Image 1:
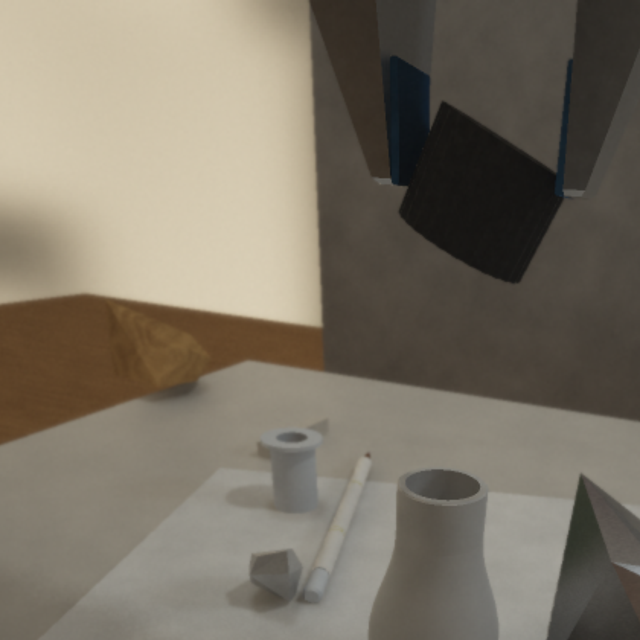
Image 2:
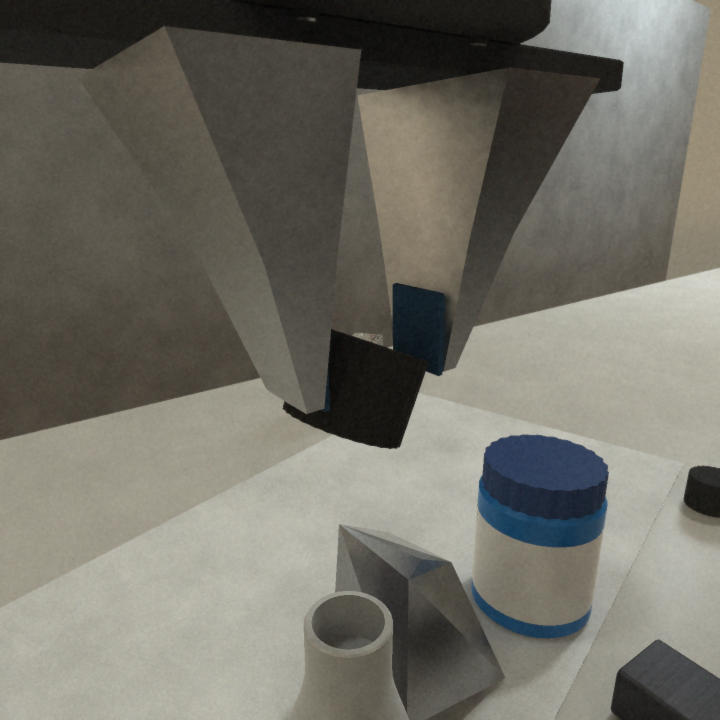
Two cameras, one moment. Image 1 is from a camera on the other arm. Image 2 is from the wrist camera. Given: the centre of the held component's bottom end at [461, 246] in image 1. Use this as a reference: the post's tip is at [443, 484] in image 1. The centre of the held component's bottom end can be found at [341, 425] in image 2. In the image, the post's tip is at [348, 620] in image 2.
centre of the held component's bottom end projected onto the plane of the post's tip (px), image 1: [446, 480]
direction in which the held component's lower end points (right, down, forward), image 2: [-0.32, 0.95, 0.04]

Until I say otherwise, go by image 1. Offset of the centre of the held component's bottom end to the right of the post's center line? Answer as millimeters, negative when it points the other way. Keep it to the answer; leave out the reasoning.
1

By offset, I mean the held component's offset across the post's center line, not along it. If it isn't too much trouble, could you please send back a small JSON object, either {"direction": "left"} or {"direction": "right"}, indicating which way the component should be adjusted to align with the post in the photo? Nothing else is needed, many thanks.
{"direction": "left"}

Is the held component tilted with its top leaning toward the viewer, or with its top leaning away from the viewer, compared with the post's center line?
toward

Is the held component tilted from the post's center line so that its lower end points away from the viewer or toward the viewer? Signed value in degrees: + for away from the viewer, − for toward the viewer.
7
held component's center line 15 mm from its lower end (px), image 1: [500, 161]
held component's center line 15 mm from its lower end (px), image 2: [365, 355]
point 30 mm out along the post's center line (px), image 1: [451, 342]
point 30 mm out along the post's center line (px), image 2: [348, 503]

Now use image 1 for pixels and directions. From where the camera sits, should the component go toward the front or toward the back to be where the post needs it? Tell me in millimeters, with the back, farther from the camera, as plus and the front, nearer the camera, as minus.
-2 mm

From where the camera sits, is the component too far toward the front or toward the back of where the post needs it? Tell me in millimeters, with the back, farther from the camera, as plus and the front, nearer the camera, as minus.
+2 mm
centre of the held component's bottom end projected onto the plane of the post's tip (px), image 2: [342, 614]
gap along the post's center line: 47 mm

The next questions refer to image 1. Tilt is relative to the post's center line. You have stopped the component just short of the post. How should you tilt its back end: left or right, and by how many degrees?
Left, 23°

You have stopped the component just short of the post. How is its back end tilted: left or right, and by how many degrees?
Right, 23°

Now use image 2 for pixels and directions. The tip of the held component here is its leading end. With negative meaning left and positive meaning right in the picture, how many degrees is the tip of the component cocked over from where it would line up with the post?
-19°
